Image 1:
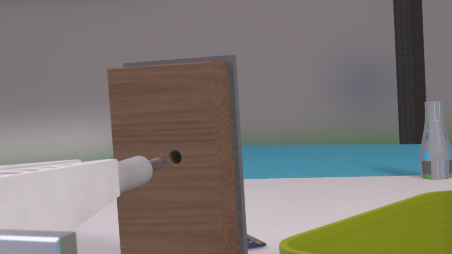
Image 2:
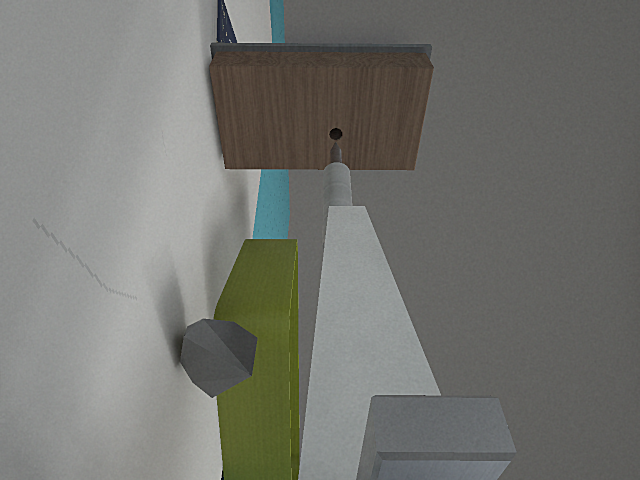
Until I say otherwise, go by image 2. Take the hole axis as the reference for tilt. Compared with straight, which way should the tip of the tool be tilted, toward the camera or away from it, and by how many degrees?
Away from the camera, 2°
